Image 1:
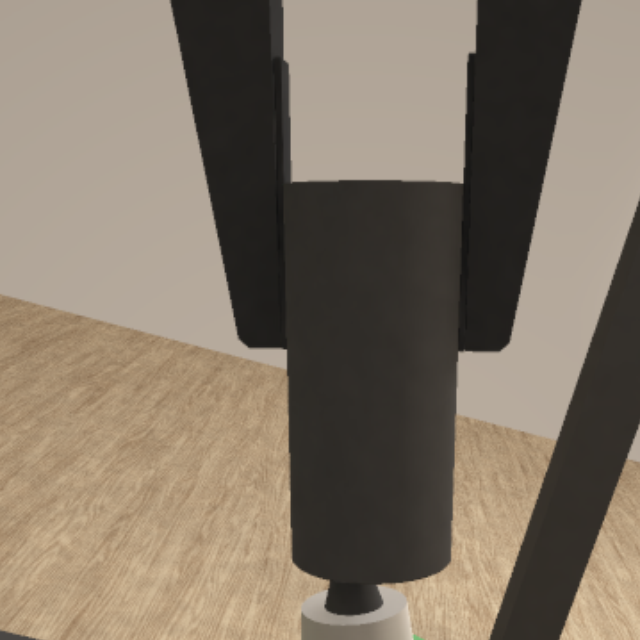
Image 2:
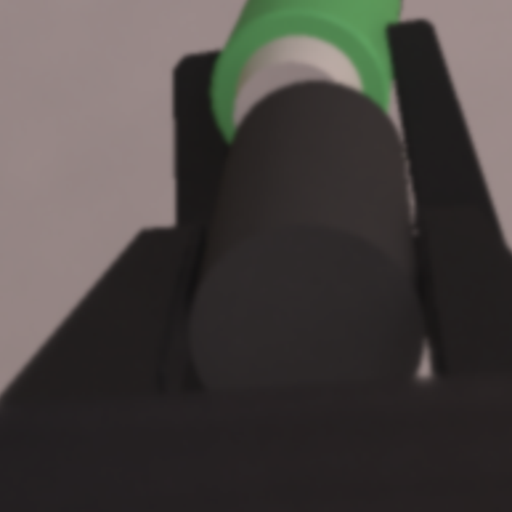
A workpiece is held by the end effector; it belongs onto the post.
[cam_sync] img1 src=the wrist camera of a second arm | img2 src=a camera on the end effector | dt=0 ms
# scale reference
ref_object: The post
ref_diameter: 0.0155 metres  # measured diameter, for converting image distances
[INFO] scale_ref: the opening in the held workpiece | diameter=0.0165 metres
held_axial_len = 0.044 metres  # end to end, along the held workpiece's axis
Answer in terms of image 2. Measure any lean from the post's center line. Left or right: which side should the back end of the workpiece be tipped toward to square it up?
Left

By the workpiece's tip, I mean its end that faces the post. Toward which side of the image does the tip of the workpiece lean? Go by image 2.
Left

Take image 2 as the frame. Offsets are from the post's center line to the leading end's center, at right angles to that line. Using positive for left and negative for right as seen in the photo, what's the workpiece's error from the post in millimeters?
-3.9 mm

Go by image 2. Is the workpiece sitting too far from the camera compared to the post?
Yes

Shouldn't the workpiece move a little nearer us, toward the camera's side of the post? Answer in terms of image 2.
Yes

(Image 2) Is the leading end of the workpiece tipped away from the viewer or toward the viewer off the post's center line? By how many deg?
away, 3°

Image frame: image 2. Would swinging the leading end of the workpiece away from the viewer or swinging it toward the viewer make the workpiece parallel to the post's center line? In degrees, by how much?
toward, 3°
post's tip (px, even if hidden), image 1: [350, 566]
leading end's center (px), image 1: [371, 558]
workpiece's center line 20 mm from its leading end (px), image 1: [372, 398]
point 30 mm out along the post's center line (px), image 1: [332, 329]
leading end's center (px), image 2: [316, 164]
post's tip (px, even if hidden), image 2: [288, 134]
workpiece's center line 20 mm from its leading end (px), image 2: [312, 231]
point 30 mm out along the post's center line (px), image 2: [256, 244]
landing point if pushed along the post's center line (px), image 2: [318, 158]
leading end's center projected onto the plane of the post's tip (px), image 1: [372, 574]

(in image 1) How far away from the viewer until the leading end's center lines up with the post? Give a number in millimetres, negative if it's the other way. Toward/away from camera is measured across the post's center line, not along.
3.4

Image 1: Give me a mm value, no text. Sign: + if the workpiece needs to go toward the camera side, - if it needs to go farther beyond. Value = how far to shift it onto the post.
-3.4
